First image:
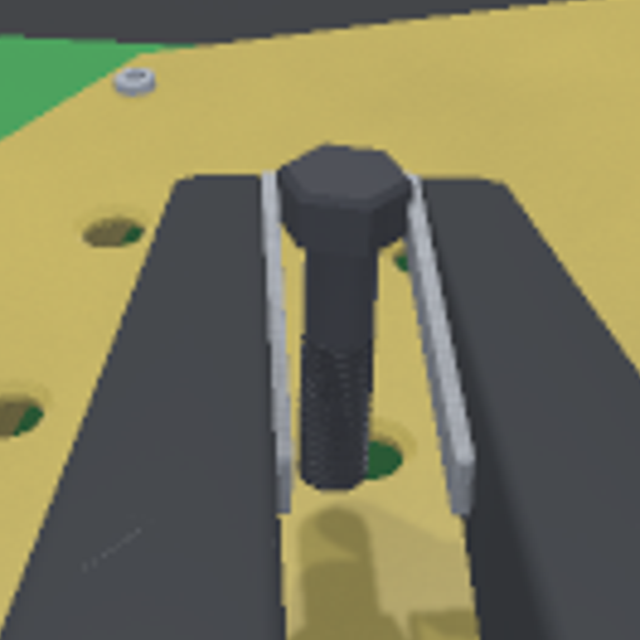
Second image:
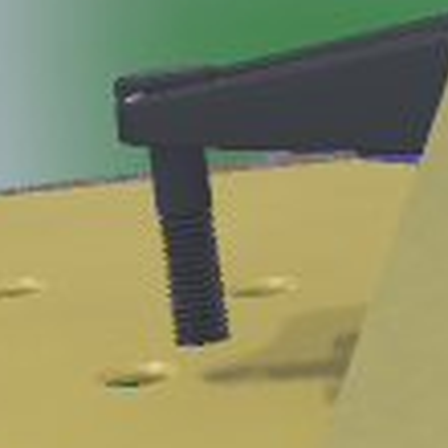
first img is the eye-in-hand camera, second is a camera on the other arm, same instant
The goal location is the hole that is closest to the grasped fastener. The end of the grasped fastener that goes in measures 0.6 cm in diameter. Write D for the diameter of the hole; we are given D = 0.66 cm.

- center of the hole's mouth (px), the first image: [365, 448]
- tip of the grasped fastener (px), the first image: [332, 472]
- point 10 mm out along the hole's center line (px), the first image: [361, 354]
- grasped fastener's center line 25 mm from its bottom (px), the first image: [344, 207]
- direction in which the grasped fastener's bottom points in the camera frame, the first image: [0.00, 0.91, 0.43]
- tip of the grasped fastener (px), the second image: [202, 340]
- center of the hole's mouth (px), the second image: [136, 374]
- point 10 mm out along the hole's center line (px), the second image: [124, 282]
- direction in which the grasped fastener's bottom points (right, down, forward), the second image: [0.10, 0.98, 0.16]
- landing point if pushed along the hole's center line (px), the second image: [207, 377]
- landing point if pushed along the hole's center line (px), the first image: [334, 510]
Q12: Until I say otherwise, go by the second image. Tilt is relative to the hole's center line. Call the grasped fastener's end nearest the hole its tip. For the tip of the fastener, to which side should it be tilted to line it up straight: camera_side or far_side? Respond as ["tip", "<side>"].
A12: ["tip", "far_side"]
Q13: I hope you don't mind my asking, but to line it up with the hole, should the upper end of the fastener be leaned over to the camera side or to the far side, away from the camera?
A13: Camera side
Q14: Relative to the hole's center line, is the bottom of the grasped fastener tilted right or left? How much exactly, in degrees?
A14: right, 0.8°
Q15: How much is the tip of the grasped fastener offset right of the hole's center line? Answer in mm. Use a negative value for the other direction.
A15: 7.2
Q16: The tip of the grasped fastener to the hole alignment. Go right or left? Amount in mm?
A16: left, 7.2 mm
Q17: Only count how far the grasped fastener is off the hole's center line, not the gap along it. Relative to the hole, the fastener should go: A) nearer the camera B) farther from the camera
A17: B
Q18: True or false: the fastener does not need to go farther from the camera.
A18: False
